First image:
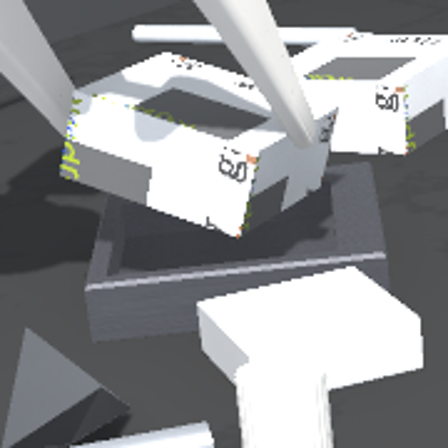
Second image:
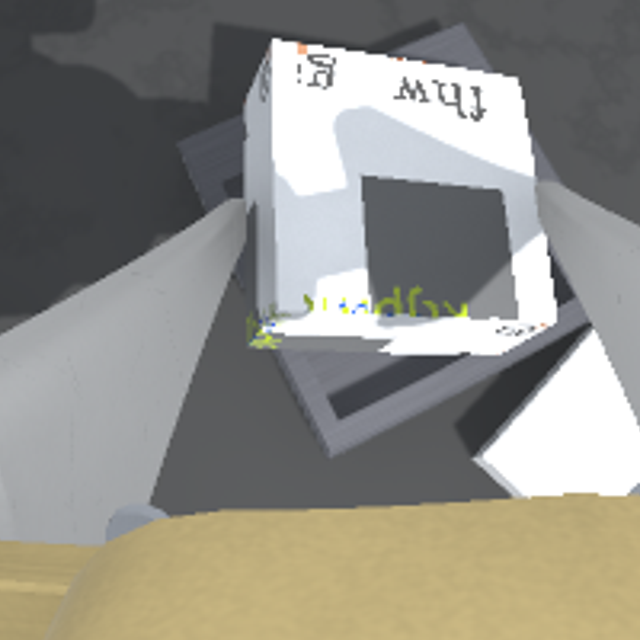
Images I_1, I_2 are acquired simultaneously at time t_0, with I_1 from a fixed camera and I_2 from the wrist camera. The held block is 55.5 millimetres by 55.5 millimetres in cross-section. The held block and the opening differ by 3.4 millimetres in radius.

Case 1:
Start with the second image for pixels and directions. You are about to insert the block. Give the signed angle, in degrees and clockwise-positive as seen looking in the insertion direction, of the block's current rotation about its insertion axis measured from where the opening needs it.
+24.5°
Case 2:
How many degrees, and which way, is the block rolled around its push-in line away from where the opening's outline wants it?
24.5° clockwise.
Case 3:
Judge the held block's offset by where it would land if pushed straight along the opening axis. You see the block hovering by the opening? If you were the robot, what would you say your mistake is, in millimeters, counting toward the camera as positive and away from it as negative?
+3.2 mm
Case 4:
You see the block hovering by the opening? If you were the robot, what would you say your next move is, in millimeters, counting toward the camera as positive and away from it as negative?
-3.2 mm
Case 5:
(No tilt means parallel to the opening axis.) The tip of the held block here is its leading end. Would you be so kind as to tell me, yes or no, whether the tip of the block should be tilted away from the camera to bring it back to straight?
Yes
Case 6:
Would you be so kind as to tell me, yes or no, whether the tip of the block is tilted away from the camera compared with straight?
No
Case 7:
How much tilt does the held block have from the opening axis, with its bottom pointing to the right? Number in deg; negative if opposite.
-14.8
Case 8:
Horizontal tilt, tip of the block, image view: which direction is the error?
Left
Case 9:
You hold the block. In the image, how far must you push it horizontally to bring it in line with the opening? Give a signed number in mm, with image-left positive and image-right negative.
-6.7 mm
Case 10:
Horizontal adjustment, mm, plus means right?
6.7 mm
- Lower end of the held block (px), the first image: [192, 181]
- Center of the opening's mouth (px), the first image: [222, 226]
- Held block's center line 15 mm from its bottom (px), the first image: [202, 131]
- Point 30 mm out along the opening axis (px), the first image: [210, 123]
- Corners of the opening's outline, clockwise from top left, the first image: [120, 204], [330, 180], [337, 250], [106, 276]
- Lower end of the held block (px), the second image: [370, 228]
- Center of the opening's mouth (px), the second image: [398, 240]
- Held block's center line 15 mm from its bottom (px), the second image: [396, 199]
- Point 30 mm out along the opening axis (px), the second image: [411, 195]
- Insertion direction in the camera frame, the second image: [-0.07, 0.35, 0.93]
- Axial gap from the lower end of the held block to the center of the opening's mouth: 13.4 mm
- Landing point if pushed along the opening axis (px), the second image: [367, 246]
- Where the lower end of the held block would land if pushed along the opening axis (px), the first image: [197, 226]
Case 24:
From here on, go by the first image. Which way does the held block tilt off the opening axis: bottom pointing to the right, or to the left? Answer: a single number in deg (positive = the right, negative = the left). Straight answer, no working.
-17.4
